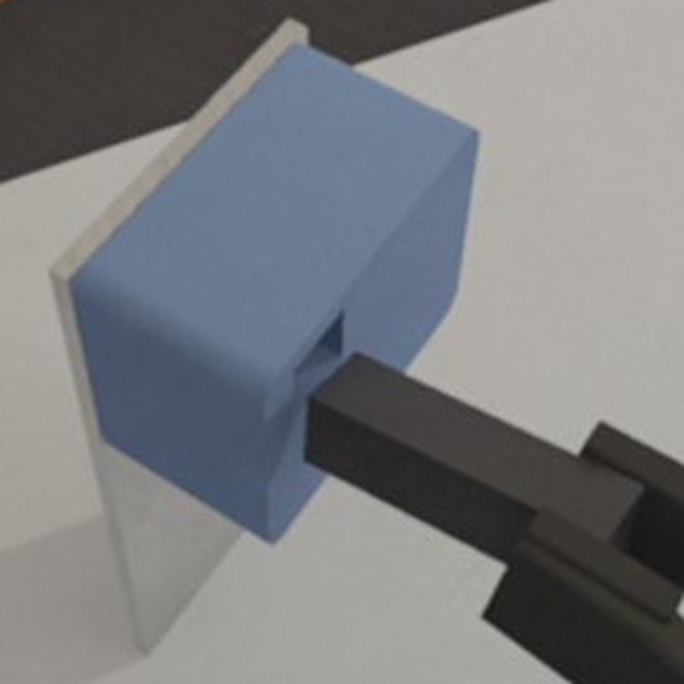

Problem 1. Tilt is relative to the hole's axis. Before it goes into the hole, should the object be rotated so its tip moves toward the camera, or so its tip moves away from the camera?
It should be rotated so its tip moves toward the camera.

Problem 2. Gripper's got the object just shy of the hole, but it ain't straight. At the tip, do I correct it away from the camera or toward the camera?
Toward

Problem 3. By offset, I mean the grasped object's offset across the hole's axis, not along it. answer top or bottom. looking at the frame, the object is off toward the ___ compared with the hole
bottom

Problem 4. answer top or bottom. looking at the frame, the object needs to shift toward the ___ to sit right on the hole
top

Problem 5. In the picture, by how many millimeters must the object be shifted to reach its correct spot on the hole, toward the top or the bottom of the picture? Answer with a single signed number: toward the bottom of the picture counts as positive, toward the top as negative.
-5.4 mm

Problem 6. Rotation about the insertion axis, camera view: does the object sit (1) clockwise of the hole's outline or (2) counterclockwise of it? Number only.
1

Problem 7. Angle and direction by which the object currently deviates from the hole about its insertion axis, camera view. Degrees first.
16° clockwise

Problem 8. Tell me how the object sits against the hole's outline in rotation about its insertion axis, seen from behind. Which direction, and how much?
Clockwise, 16 degrees

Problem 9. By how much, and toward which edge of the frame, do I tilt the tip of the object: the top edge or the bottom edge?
3° toward the top edge

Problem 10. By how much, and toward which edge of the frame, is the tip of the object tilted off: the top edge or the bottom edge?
3° toward the bottom edge
